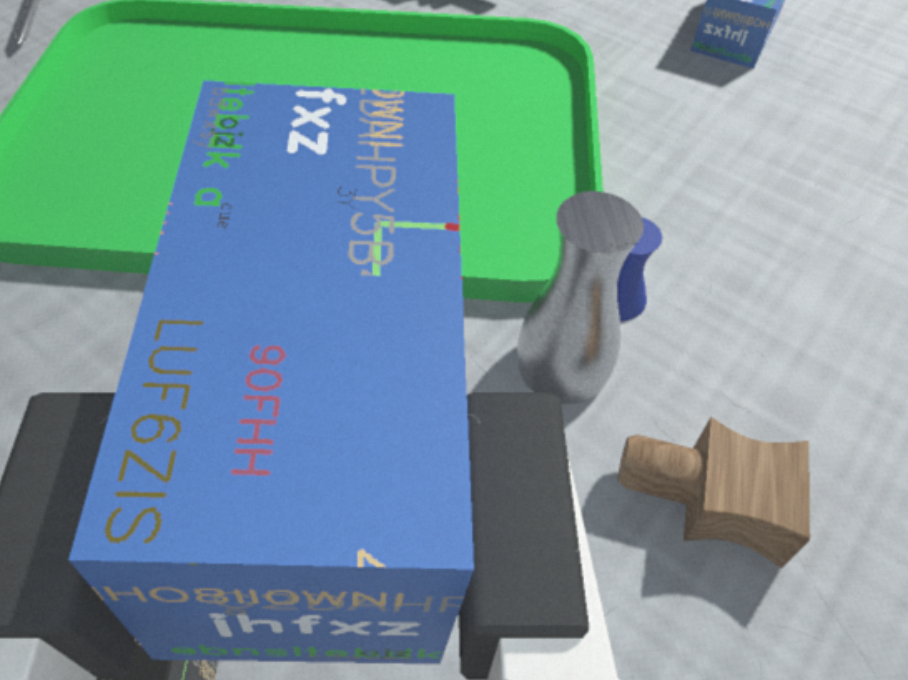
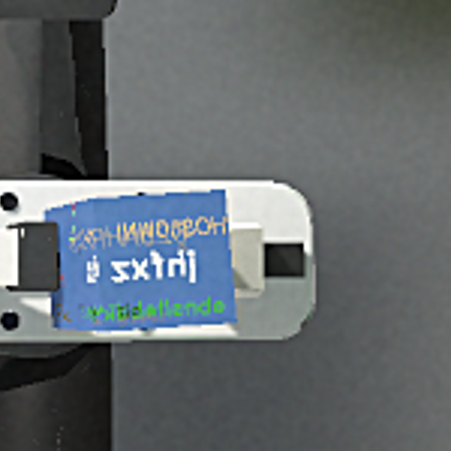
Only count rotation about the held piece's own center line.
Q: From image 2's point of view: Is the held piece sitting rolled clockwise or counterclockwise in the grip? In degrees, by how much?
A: counterclockwise, 4°
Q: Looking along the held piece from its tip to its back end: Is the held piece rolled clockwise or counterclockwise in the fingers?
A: counterclockwise
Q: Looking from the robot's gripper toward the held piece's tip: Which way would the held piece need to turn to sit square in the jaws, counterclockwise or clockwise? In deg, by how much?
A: counterclockwise, 4°
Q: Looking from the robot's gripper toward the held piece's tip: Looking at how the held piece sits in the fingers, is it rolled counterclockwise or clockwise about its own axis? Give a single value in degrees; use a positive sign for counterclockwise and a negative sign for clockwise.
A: -4
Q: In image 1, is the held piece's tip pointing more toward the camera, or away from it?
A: away
